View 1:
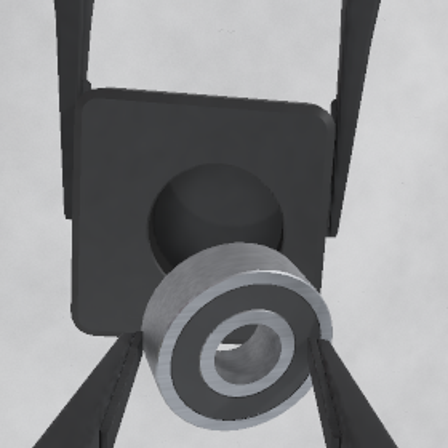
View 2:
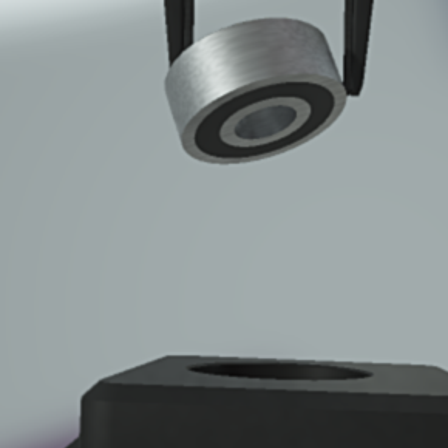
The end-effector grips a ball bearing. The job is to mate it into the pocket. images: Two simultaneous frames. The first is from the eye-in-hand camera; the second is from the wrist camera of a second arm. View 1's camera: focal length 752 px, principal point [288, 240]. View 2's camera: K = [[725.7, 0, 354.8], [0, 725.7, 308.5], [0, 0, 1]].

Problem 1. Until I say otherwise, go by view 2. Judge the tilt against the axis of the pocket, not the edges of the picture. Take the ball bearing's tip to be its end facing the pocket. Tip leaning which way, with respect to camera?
Toward the camera.
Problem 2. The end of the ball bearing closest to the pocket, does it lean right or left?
It leans right.
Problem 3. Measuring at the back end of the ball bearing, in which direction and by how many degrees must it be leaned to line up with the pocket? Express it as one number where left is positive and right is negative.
-20°
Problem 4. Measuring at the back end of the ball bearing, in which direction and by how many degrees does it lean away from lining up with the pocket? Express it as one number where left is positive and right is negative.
+20°
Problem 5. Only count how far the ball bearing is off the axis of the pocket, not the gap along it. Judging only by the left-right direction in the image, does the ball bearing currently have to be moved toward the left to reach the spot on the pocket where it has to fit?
No
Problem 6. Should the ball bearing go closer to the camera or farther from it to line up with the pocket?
Closer
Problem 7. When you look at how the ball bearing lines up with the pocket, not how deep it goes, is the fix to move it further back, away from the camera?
No
